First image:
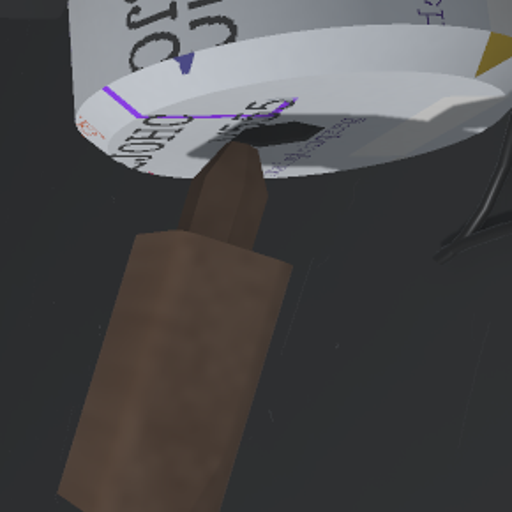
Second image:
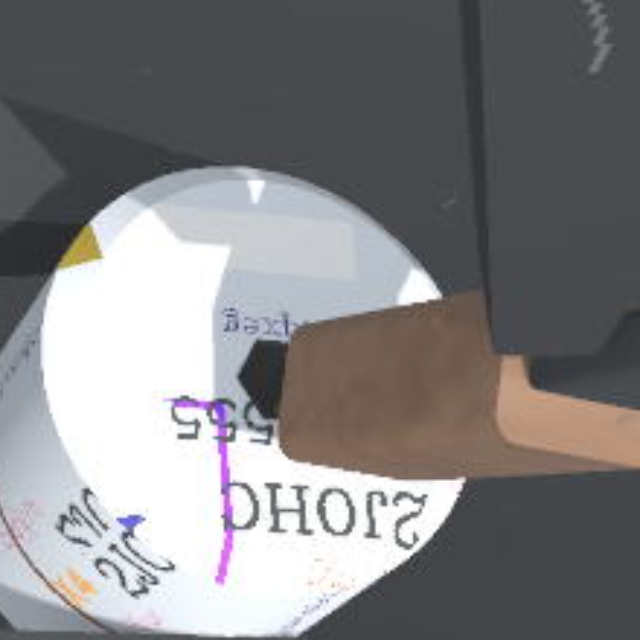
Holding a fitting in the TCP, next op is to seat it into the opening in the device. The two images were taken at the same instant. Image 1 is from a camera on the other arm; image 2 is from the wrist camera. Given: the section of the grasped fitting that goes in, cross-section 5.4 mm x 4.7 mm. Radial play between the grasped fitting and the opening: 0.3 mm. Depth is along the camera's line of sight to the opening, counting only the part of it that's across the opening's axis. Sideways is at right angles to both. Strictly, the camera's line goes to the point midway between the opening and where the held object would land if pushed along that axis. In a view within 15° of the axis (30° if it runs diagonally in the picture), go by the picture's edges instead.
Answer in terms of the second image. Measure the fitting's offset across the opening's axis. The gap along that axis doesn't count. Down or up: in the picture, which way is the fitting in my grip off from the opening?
down
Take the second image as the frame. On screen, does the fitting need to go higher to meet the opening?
Yes
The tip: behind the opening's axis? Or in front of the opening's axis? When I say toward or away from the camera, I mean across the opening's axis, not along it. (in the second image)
in front
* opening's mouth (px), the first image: (276, 134)
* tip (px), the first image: (242, 145)
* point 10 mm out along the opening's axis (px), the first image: (289, 270)
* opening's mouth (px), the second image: (282, 380)
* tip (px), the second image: (289, 412)
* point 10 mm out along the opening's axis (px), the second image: (349, 313)
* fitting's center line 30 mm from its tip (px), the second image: (616, 373)
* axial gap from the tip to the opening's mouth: 0.09 cm
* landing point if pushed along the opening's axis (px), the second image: (283, 417)
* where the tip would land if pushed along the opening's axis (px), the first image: (241, 134)
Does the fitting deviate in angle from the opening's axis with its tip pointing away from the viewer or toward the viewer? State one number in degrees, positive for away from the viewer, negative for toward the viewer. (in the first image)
-2
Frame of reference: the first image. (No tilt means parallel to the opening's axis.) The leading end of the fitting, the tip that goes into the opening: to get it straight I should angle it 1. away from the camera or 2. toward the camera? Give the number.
1
